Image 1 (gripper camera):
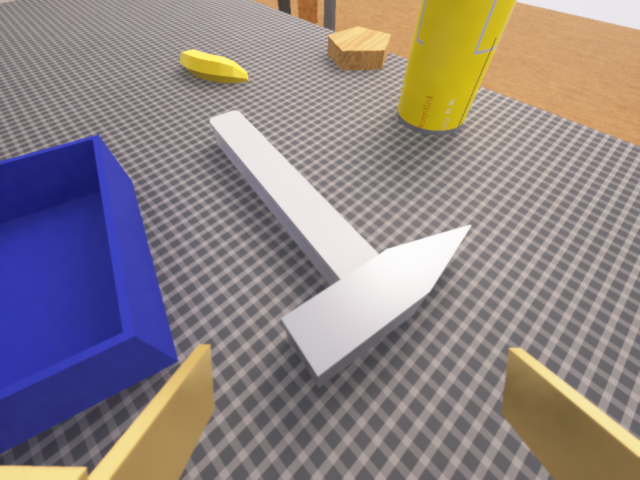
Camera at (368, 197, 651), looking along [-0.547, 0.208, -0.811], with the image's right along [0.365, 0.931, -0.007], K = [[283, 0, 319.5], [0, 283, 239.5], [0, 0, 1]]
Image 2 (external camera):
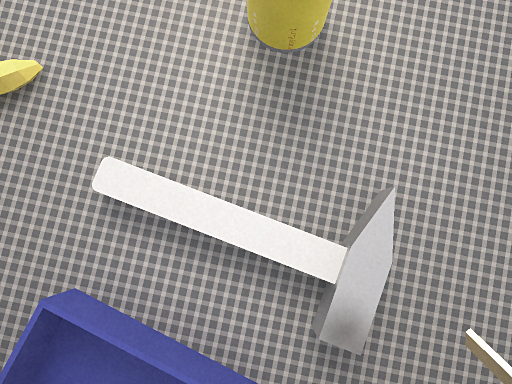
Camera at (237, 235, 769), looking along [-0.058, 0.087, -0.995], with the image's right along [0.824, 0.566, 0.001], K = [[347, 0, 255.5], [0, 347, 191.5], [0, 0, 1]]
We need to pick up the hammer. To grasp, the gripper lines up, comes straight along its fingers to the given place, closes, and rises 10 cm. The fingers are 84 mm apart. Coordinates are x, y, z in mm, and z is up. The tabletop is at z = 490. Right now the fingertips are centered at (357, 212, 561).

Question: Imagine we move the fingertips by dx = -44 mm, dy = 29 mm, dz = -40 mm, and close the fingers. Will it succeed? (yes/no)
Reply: no

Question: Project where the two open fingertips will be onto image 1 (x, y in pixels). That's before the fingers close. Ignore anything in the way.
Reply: (280, 281) and (445, 283)
